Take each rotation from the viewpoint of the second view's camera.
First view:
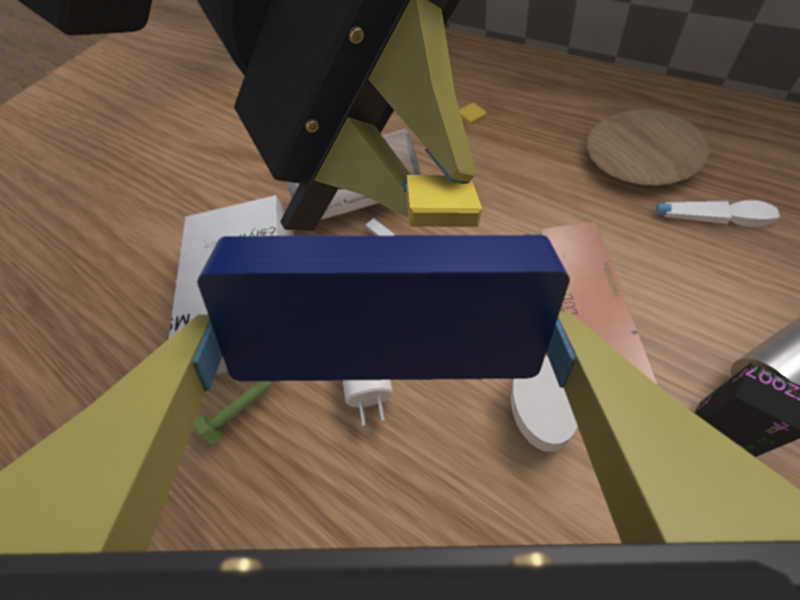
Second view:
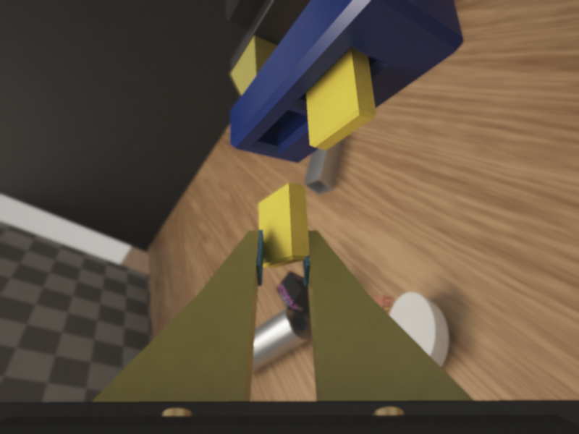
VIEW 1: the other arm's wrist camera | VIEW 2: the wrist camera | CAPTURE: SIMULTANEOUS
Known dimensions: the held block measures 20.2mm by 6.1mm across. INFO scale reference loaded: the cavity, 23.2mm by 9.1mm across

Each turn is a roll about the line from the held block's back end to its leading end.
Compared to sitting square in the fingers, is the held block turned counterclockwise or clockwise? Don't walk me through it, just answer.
clockwise
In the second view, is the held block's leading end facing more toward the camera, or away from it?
away
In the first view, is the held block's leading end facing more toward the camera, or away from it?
toward
